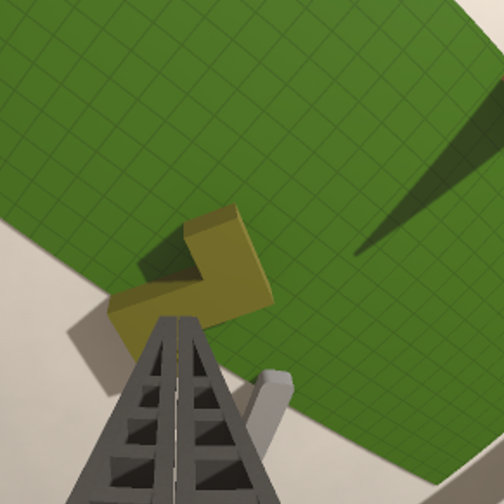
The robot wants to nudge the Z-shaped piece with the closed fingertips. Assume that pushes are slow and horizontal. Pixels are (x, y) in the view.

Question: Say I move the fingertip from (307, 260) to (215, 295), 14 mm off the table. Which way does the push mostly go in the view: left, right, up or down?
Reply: left

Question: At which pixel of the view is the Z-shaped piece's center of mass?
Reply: (190, 300)

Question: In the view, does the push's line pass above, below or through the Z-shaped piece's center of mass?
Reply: Through it

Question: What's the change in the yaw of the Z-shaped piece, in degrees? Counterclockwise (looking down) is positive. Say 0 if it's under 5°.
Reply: 0
